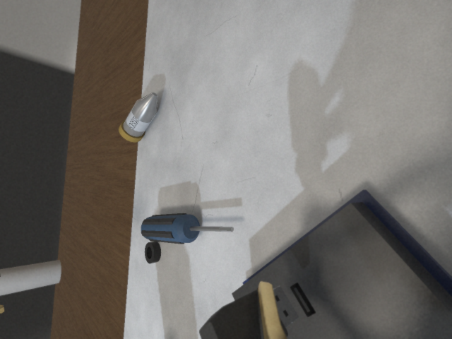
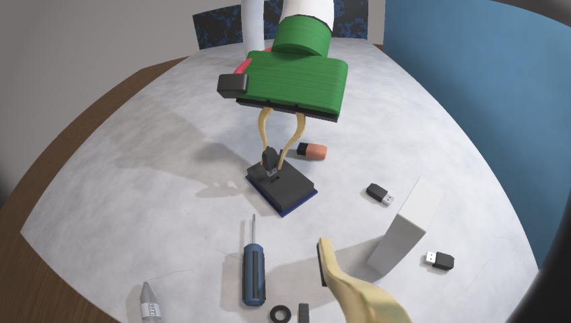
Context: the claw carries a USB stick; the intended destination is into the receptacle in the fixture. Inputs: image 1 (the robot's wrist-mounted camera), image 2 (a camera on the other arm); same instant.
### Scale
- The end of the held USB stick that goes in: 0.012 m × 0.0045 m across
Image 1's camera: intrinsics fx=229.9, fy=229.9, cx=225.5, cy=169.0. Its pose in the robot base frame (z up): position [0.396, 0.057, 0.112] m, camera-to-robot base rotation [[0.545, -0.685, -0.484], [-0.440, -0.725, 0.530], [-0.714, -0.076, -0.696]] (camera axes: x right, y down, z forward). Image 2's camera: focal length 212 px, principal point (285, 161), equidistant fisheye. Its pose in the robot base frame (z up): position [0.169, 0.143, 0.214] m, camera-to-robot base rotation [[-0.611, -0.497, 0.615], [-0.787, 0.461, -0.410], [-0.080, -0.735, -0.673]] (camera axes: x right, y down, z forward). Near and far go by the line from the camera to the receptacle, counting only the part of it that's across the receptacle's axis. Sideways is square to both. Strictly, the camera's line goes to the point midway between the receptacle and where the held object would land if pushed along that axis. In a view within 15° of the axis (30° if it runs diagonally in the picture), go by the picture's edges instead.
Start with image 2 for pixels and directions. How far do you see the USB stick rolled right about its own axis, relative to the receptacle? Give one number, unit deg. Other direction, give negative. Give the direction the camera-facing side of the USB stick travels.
2
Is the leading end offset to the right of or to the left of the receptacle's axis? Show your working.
Leading end at (272, 173), receptacle at (274, 179)
Gap along the axis ≈ 11.2 mm
Pushed straight in, it lands at (273, 180)
Its miss has a component of 1.5 px left
Scale that way ≈ 0.79 px/mm
Offset = 1.5 / 0.79 = 1.9 mm
Final answer: left
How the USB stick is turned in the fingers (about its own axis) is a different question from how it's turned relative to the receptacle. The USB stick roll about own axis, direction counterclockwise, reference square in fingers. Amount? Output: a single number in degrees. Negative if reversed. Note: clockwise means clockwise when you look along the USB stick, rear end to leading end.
-31
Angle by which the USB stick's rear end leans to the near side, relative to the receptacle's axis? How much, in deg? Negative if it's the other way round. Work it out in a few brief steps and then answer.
If it were straight, the USB stick would be seen about 45° from end-on
It's seen about 44° from end-on
Its rear end leans 45 - 44 = 1° to the near side, so its leading end points to the far side
Final answer: 1
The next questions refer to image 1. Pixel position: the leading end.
(285, 302)
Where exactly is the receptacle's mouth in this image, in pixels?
(302, 299)
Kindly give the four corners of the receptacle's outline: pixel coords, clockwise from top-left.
(289, 287), (297, 281), (316, 312), (307, 317)
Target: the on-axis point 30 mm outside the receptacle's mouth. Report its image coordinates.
(257, 328)
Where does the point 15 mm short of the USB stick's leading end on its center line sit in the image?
(262, 318)
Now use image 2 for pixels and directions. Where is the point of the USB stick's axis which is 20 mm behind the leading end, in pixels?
(270, 161)
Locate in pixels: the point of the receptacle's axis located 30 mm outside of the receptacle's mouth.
(271, 162)
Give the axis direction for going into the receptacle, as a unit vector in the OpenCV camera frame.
[0.08, 0.74, 0.67]
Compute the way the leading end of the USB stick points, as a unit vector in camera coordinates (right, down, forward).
[0.06, 0.73, 0.68]
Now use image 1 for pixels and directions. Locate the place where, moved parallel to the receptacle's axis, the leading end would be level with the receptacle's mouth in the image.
(300, 294)
